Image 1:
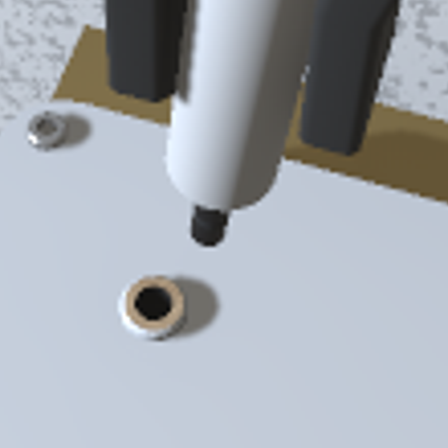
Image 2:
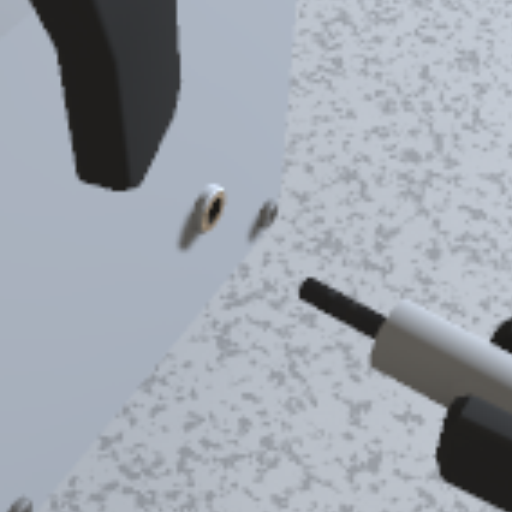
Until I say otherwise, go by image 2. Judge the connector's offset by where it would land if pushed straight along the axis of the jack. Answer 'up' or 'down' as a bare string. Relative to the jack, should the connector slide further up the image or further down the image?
up

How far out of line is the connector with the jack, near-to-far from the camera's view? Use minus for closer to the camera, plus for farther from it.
-3.5 mm

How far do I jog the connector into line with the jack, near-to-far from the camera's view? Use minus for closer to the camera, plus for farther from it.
+3.5 mm

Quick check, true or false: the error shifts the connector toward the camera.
True

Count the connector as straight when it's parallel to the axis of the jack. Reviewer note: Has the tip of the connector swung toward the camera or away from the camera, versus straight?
The tip has swung 3° away from the camera.

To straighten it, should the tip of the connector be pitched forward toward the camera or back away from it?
The tip should be pitched forward toward the camera.

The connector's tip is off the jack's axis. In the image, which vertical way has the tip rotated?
Up
